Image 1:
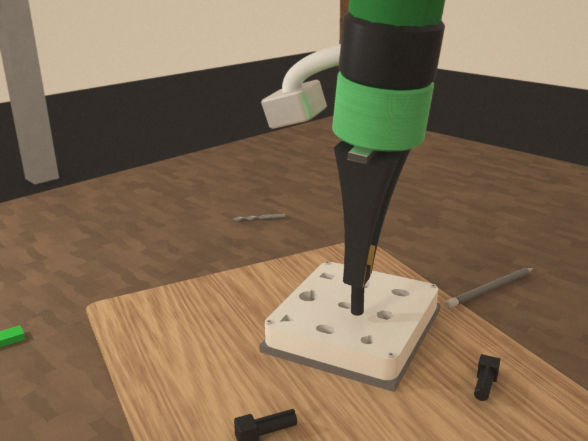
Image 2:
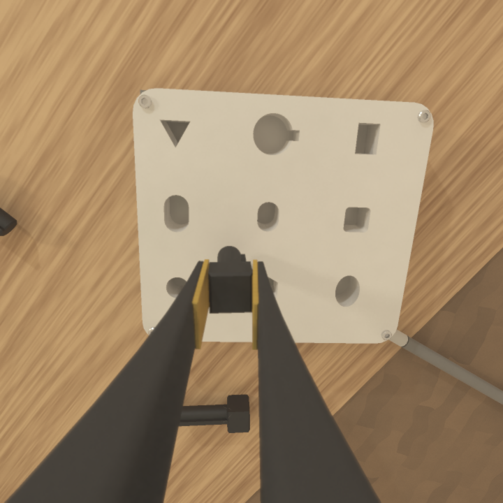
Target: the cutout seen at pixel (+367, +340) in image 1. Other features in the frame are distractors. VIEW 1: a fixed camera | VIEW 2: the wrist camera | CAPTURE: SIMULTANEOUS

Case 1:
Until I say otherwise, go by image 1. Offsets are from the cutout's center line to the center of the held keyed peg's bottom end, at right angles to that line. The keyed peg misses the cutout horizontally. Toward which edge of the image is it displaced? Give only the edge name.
left
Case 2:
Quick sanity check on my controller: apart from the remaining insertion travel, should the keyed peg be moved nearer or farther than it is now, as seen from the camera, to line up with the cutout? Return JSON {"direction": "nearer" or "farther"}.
{"direction": "nearer"}
